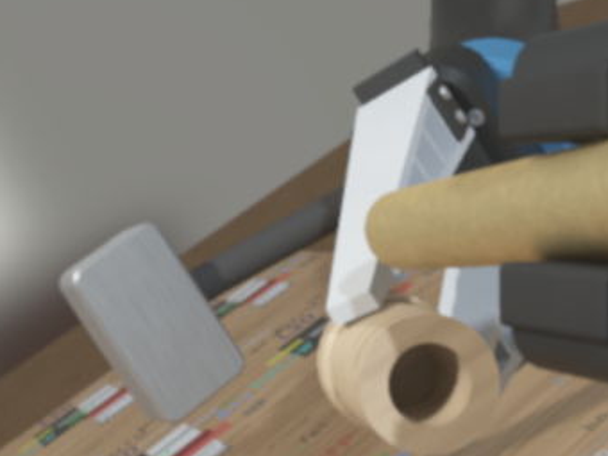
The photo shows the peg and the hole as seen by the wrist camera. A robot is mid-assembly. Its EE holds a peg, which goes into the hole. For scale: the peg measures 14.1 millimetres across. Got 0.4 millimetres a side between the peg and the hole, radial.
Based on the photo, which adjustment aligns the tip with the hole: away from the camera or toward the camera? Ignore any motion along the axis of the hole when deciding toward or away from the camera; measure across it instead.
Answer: away

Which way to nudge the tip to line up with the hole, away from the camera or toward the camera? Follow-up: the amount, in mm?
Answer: 14.3 mm away

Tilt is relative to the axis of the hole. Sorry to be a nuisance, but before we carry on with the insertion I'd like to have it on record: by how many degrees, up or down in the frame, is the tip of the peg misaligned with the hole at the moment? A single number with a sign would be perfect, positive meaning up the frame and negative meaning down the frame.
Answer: -7.4°

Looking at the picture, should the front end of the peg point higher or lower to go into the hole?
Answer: higher

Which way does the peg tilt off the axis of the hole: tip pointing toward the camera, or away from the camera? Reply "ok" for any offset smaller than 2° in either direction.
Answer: toward

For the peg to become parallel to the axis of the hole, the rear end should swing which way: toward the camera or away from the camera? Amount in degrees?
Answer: 4.7° toward
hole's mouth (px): [429, 384]
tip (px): [402, 230]
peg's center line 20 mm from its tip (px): [463, 221]
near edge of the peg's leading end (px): [365, 217]
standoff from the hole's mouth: 3.0 mm
